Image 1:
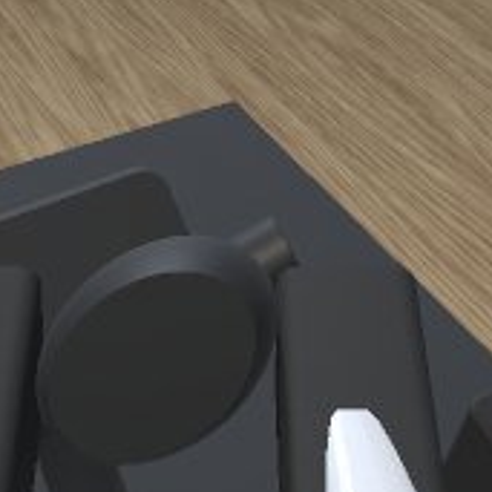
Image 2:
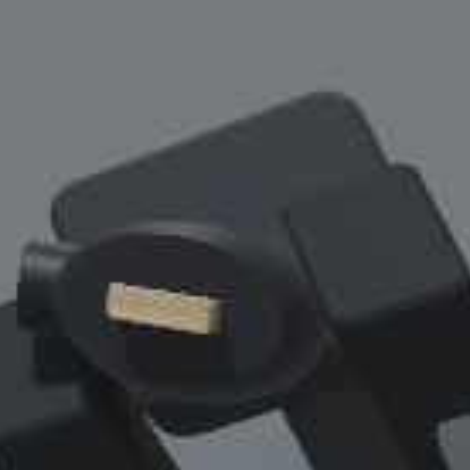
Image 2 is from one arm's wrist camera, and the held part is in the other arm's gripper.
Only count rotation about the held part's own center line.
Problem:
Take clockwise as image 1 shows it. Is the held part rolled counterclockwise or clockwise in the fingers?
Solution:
Counterclockwise
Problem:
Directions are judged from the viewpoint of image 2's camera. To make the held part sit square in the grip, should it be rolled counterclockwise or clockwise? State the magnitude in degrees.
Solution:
Counterclockwise, 30°
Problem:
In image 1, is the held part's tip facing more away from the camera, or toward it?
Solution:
Away
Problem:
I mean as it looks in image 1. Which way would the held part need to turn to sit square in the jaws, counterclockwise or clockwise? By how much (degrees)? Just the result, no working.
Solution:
Clockwise, 30°
